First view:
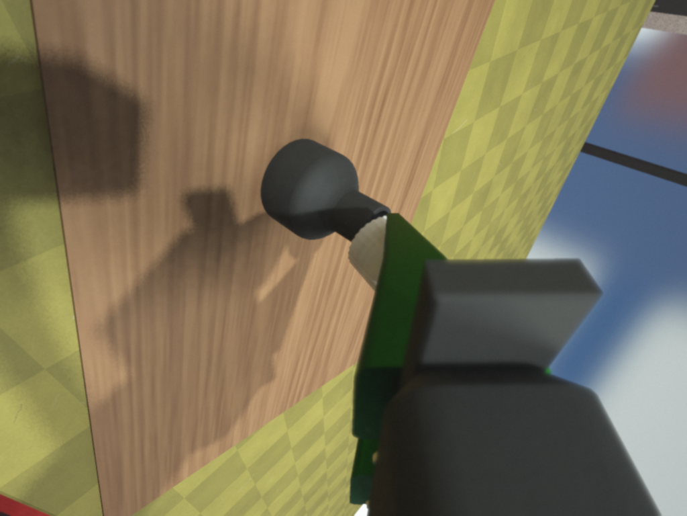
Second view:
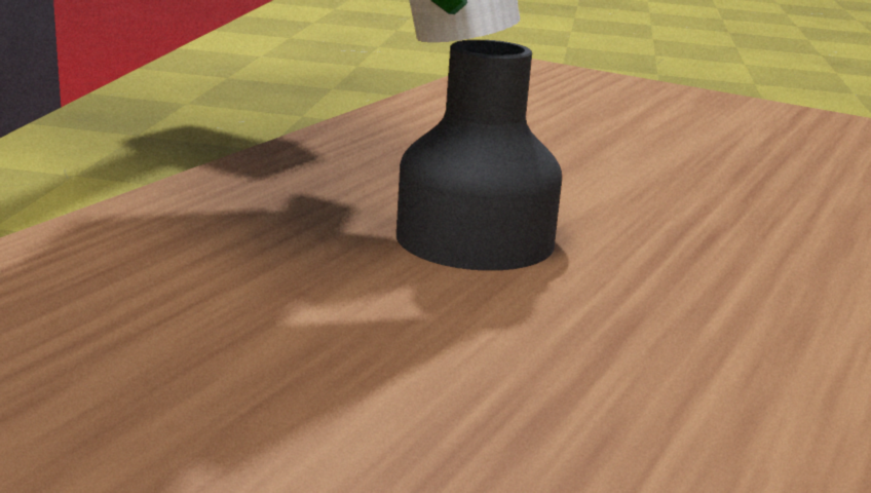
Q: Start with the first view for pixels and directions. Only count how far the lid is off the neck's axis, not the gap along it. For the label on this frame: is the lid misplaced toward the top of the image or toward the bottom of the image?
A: Bottom

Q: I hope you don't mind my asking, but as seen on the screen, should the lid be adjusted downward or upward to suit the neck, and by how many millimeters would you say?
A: Upward, 4.9 mm

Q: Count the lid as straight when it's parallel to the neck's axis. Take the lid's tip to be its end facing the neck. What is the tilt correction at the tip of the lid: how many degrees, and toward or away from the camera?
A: 8.8° toward the camera

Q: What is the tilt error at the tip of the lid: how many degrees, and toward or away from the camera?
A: 8.8° away from the camera

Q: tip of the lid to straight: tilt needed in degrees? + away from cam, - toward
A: -8.8°

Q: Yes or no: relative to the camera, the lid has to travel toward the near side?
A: No

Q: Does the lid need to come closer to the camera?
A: No.

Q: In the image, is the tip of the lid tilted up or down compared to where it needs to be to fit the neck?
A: up

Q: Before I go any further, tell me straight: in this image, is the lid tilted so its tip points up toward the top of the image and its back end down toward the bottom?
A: Yes
